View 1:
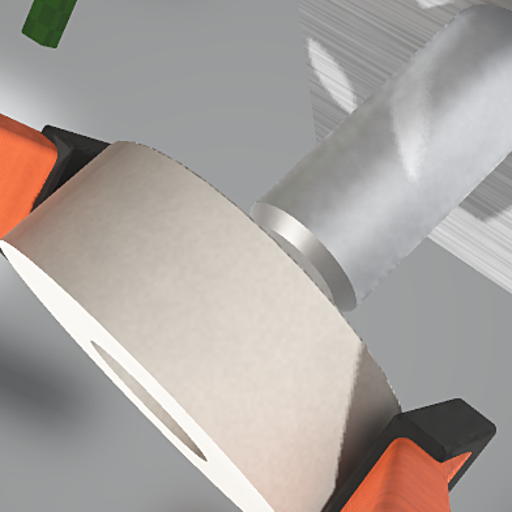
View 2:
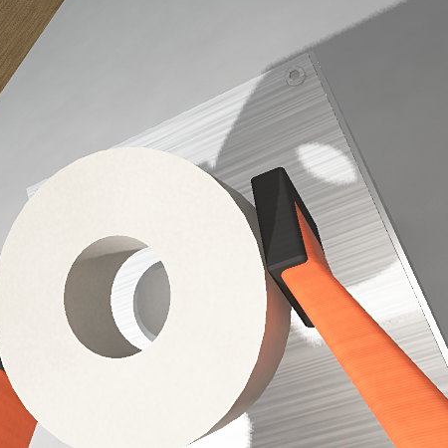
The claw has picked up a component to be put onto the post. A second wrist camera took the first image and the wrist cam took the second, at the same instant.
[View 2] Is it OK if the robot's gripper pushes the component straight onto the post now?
Yes. It's lined up and straight, so slide it straight on.
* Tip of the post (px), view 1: [291, 268]
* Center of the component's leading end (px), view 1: [249, 304]
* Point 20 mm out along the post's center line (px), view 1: [182, 374]
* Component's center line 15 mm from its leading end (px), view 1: [166, 384]
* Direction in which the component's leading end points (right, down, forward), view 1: [0.70, -0.68, 0.21]
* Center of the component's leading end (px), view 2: [157, 298]
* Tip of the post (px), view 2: [169, 302]
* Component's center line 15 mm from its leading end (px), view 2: [123, 296]
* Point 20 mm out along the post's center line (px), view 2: [126, 299]
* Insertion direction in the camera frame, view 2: [0.45, 0.20, 0.87]
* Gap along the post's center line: 7 mm
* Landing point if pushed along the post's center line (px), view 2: [171, 299]
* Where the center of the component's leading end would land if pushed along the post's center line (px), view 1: [287, 267]

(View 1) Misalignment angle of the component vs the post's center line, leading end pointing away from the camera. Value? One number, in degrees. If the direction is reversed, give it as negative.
0
